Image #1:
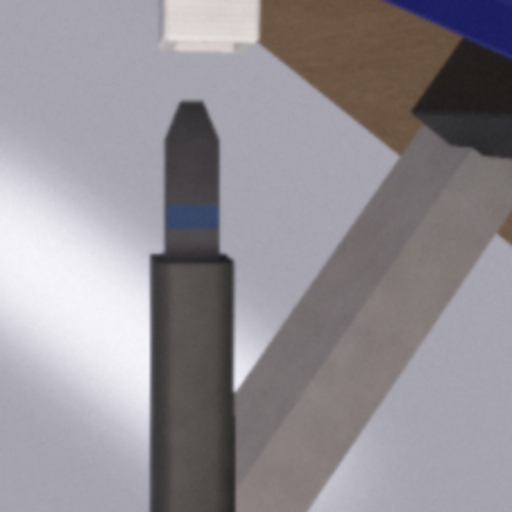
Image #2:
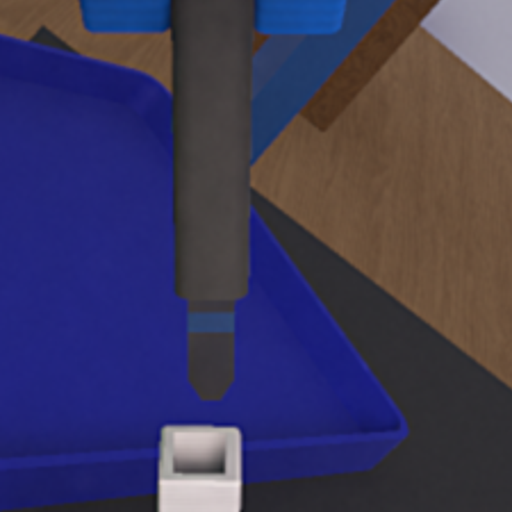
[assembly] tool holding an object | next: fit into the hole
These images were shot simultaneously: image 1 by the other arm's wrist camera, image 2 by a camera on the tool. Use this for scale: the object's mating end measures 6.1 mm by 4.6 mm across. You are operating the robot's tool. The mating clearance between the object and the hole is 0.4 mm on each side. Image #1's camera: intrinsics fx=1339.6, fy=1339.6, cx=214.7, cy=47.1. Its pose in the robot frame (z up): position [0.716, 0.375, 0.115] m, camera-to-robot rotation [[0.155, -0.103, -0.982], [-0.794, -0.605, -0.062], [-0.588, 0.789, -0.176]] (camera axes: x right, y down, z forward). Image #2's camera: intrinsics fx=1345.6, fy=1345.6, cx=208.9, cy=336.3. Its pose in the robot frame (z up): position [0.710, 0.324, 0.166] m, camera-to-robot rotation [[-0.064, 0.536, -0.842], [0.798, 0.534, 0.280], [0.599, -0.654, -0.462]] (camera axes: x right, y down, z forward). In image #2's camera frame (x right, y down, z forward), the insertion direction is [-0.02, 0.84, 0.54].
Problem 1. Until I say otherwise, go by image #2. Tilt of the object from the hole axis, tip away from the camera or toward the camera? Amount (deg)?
toward, 2 deg
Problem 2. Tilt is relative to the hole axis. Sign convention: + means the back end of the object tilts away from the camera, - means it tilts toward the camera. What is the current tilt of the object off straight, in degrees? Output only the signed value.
+2
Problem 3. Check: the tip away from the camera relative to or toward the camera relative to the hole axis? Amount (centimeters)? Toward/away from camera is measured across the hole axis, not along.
away, 0.42 cm
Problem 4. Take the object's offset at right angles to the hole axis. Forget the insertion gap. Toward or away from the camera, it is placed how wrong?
Too far away from the camera
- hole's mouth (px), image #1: [207, 47]
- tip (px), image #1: [191, 101]
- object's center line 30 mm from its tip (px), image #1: [191, 439]
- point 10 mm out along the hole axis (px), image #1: [205, 161]
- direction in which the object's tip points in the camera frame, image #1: [0.00, -1.00, 0.07]
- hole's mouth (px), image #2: [200, 452]
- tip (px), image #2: [210, 393]
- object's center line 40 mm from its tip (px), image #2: [212, 10]
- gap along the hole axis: 0.46 cm
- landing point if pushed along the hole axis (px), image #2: [209, 428]
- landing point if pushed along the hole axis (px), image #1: [192, 51]
